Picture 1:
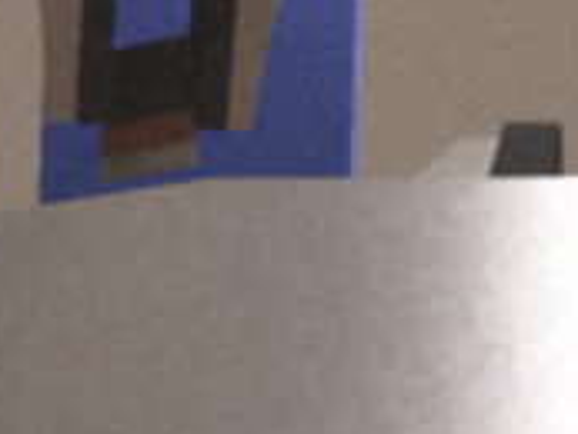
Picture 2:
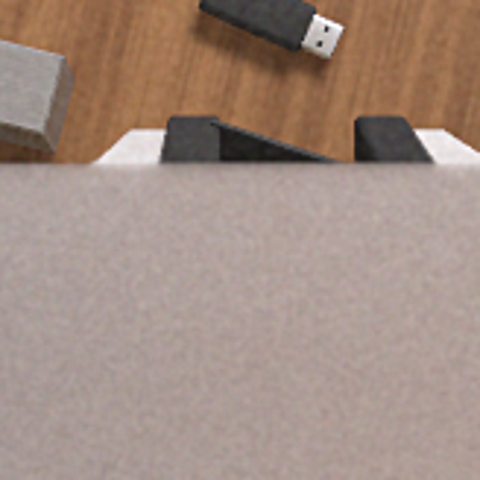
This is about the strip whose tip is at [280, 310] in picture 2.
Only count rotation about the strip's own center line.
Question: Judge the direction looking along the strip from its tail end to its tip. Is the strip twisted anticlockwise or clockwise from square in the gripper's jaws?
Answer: clockwise
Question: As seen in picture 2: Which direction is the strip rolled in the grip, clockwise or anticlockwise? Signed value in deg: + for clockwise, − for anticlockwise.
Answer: 24
